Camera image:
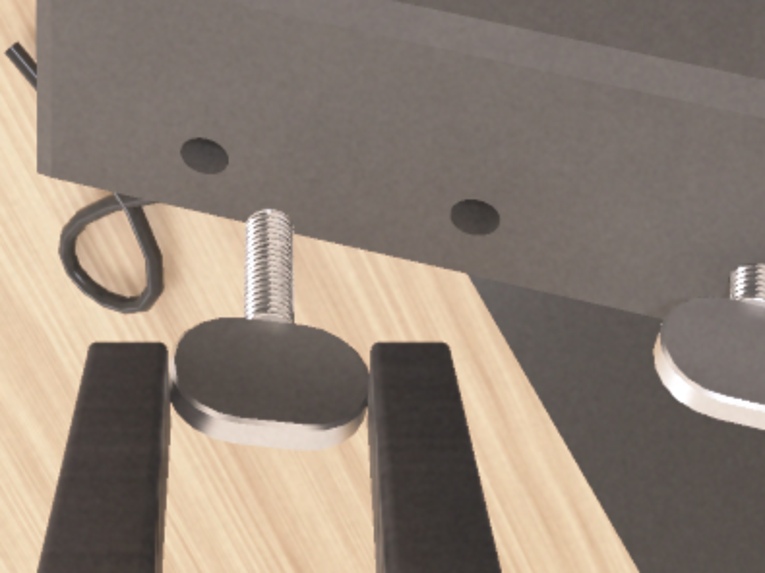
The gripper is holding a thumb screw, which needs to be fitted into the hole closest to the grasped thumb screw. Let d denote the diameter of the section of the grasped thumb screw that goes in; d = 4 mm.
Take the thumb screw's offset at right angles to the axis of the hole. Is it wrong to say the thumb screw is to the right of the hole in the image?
No

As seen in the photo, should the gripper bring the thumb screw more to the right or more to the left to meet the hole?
It should bring it more to the left.

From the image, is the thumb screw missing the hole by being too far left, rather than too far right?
No

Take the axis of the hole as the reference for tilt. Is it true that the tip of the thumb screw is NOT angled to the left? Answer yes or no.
no

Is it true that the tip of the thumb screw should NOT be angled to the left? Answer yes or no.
yes

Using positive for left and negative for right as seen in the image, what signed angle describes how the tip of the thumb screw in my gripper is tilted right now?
12°

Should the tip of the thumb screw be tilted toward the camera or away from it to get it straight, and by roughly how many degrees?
Toward the camera, 8°

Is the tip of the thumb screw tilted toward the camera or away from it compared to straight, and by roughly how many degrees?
Away from the camera, 8°
